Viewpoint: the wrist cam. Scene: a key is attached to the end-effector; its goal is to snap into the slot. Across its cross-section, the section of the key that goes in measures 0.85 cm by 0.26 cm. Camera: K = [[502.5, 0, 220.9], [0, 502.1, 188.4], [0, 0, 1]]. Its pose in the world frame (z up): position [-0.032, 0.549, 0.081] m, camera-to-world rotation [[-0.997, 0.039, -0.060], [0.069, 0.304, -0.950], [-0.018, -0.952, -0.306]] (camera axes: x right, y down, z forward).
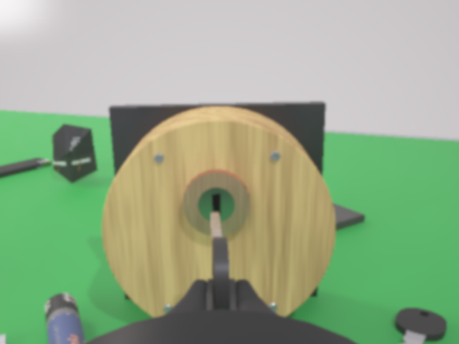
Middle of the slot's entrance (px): (216, 205)
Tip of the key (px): (214, 221)
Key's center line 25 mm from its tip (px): (217, 253)
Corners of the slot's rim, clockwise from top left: (211, 193), (220, 193), (220, 216), (212, 216)
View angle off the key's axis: 22 deg
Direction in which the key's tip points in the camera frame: [-0.05, -0.30, 0.95]
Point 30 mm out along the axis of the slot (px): (215, 235)
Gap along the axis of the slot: 27.6 mm
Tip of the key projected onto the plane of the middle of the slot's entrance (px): (215, 195)
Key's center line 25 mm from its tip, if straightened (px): (213, 253)

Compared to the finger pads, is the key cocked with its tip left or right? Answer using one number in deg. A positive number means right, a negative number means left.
-3

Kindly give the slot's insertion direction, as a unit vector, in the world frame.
[-0.07, -1.00, 0.00]

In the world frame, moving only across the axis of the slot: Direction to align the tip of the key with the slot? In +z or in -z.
-z

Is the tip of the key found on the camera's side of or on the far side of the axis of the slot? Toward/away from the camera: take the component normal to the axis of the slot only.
Camera's side

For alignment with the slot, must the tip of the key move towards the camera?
No

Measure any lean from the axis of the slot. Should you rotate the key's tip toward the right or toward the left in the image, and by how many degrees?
Toward the right, 3°

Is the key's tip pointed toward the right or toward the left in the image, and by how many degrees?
Toward the left, 3°

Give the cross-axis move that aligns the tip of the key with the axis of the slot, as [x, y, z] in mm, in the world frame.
[-0.2, 0.0, -4.0]

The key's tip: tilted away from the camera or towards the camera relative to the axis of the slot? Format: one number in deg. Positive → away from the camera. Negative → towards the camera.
0

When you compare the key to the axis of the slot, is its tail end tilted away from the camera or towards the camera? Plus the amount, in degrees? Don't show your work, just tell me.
0 deg
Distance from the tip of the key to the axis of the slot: 4.1 mm
